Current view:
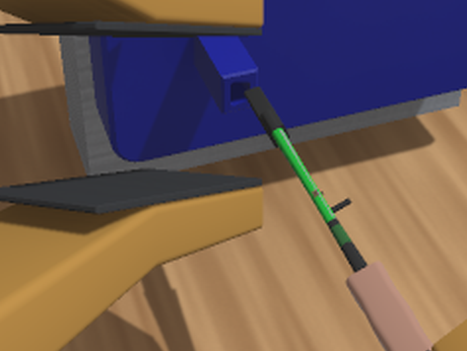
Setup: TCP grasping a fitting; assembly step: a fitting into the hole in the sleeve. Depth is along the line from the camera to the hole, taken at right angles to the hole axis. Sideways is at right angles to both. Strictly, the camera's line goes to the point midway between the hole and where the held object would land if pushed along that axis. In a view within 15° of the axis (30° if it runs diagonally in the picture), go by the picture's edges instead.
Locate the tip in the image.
(255, 96)
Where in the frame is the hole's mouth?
(240, 92)
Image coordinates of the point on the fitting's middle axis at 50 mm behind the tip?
(395, 325)
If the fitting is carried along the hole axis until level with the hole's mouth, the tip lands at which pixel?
(249, 87)
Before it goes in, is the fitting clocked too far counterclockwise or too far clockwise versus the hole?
counterclockwise
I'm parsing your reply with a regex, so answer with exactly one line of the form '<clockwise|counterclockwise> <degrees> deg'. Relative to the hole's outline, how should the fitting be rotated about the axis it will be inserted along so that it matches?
clockwise 23 deg
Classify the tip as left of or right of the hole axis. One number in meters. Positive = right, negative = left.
0.002
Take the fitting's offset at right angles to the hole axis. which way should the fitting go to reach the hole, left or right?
left
